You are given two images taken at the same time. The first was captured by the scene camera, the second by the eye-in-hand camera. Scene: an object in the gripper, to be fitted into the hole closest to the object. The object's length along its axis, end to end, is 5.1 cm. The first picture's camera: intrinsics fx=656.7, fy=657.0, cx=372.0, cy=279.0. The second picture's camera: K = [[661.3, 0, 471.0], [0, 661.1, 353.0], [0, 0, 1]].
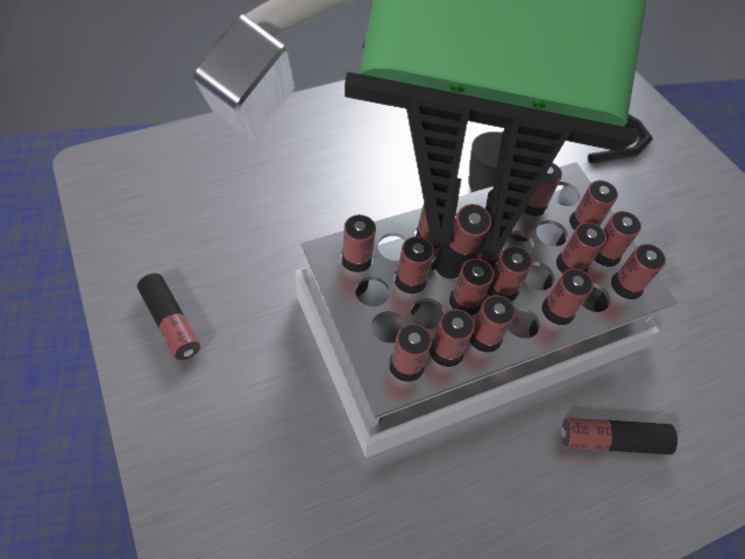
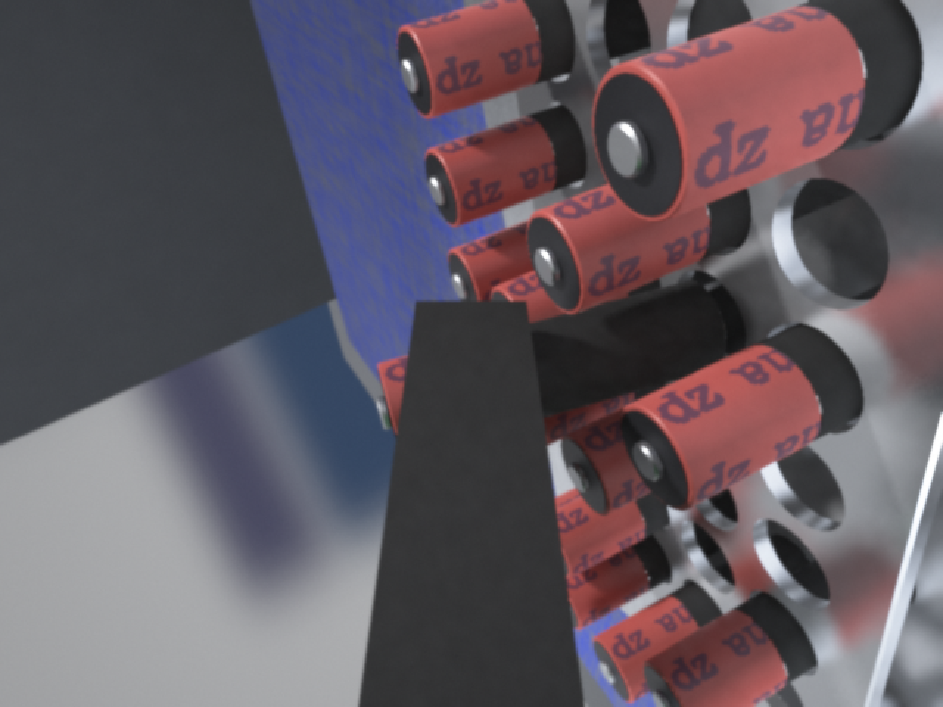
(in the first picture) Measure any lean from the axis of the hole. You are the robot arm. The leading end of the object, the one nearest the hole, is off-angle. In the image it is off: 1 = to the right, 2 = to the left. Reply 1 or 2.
2
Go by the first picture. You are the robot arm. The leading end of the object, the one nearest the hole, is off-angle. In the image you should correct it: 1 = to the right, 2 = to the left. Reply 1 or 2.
1
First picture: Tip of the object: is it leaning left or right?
Left.
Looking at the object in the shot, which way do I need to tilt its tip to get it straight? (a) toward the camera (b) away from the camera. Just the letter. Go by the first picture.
a
